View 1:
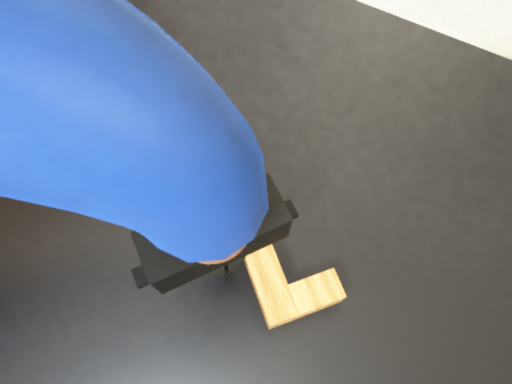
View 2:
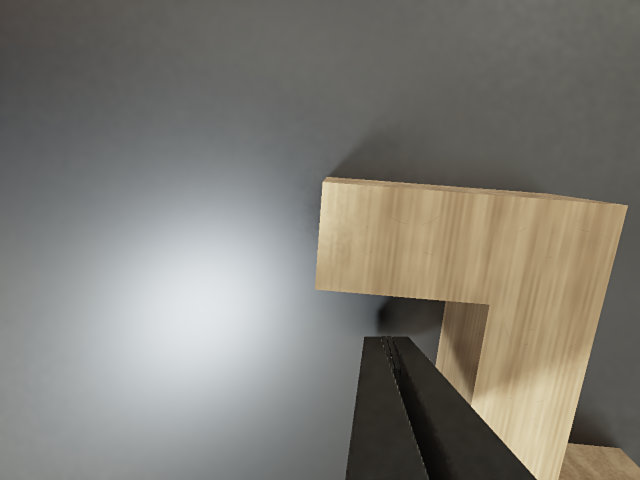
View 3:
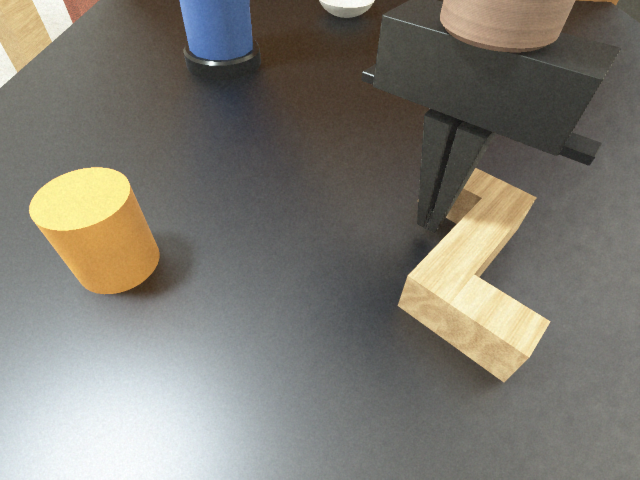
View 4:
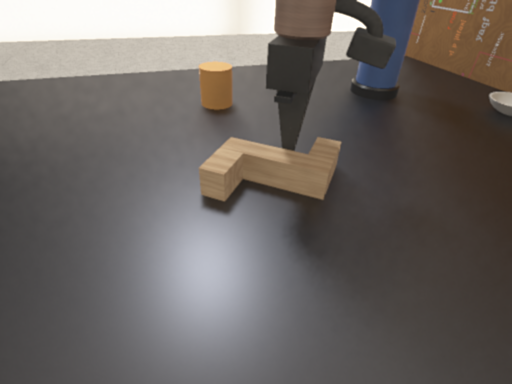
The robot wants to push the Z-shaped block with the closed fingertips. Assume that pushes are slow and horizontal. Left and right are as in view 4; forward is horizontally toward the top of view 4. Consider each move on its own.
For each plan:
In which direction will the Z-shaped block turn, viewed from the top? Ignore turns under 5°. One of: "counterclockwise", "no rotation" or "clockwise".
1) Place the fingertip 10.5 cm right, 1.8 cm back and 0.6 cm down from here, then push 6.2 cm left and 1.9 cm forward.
counterclockwise
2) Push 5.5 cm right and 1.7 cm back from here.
clockwise
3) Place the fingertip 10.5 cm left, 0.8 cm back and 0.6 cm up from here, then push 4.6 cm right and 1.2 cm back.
no rotation
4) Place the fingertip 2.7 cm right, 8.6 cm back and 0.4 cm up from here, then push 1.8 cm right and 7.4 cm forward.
counterclockwise
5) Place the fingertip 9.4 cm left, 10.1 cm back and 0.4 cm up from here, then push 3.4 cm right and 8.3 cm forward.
clockwise
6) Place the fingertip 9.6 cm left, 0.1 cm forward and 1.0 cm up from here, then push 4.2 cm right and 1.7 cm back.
no rotation
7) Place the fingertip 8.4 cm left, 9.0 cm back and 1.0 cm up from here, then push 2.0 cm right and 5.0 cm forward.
clockwise
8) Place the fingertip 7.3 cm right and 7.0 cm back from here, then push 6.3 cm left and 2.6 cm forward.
no rotation
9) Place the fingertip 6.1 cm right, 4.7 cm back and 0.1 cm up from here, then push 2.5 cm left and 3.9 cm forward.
counterclockwise
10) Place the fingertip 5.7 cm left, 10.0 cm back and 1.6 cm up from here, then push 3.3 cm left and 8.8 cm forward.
clockwise
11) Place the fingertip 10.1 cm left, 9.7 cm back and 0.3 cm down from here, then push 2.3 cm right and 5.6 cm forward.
clockwise
